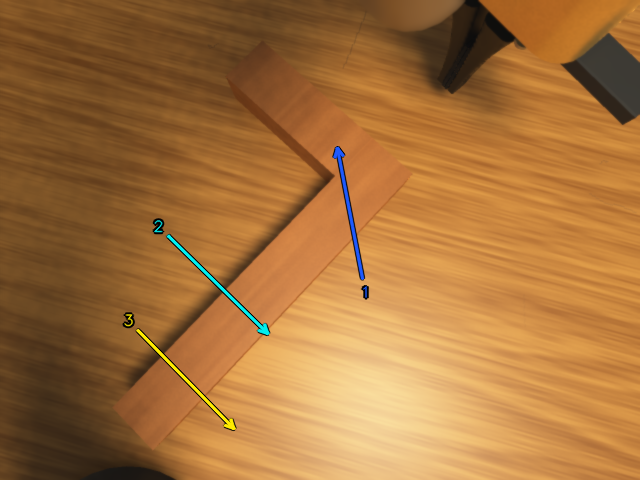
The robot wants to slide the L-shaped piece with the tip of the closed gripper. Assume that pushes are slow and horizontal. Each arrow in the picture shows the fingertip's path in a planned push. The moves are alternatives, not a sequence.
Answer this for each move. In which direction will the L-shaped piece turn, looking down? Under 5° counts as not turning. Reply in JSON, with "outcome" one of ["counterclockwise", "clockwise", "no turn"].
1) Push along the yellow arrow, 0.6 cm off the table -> {"outcome": "counterclockwise"}
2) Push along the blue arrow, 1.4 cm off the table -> {"outcome": "counterclockwise"}
